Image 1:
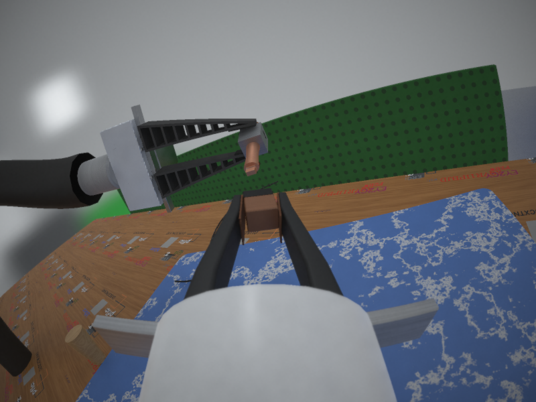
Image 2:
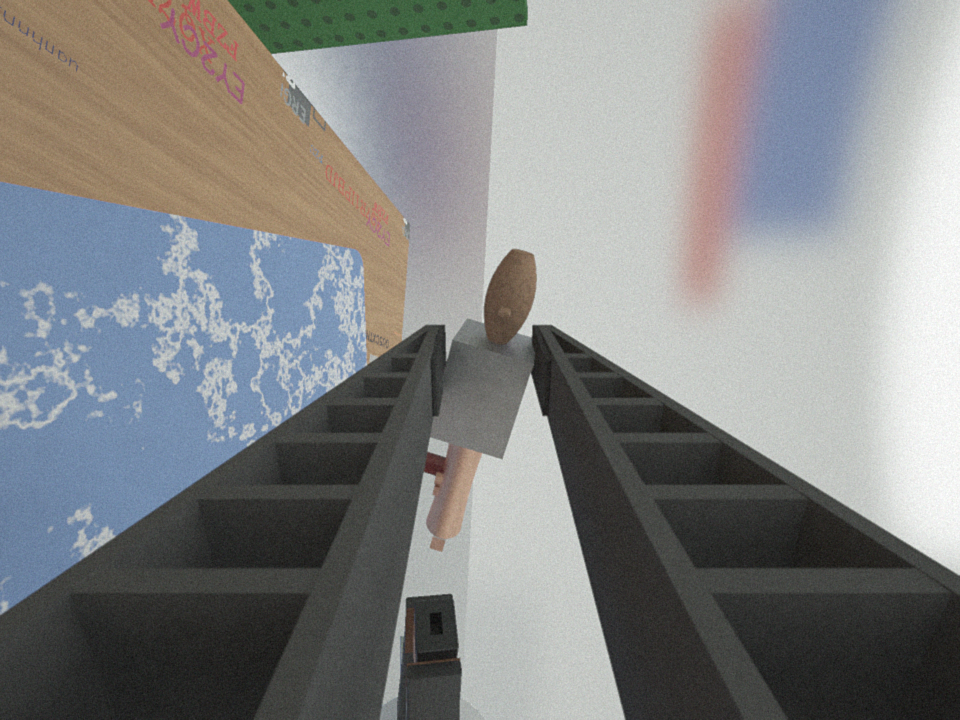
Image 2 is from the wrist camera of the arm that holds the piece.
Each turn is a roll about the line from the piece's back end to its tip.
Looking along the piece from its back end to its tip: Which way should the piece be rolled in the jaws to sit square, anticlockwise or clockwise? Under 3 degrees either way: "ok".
anticlockwise

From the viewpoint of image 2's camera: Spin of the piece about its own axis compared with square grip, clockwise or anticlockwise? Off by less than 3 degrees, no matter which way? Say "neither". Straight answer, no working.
clockwise

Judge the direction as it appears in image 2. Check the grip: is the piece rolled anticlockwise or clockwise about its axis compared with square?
clockwise
